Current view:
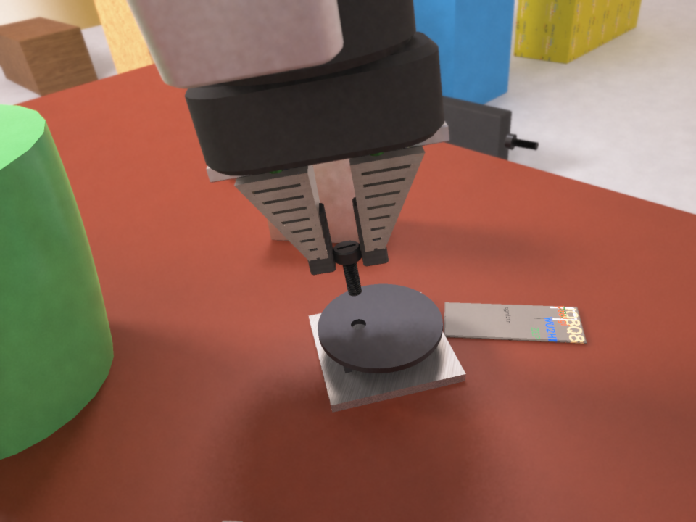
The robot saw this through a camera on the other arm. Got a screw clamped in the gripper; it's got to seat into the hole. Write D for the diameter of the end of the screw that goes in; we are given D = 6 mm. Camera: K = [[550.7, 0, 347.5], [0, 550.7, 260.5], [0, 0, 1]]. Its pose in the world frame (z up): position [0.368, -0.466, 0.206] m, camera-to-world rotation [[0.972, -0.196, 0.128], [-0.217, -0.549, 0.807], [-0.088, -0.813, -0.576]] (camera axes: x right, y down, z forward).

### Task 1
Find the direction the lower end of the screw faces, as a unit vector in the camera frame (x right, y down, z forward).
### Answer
[0.17, 0.85, 0.50]
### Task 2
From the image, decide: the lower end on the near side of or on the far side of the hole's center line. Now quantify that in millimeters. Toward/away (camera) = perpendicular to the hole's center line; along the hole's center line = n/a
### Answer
Far side, 3.2 mm
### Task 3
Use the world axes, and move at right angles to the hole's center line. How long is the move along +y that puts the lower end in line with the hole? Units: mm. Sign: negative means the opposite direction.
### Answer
-3.2
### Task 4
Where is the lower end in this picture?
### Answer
(355, 292)
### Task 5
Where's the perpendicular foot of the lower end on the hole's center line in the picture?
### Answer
(355, 297)
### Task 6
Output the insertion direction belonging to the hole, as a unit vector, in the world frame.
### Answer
[0.00, 0.00, -1.00]
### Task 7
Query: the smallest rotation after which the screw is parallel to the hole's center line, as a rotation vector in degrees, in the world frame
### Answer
[6, 3, 0]
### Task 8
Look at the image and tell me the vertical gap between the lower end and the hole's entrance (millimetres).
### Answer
15.1 mm
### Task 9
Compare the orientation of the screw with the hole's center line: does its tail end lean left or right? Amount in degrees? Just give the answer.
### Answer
Left, 4°
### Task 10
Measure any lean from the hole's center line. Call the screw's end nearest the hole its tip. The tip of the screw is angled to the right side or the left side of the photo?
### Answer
It is angled to the right side.
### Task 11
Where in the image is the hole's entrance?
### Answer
(358, 324)
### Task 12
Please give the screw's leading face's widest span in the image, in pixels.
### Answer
14 px
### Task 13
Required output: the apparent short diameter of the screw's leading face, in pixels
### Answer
8 px
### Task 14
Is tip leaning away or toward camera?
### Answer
toward
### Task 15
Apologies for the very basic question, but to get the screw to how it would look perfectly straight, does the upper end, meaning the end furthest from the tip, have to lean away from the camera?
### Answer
No
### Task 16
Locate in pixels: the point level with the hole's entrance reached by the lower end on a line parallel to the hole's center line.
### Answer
(357, 319)
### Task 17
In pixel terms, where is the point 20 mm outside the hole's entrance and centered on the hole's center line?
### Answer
(354, 288)
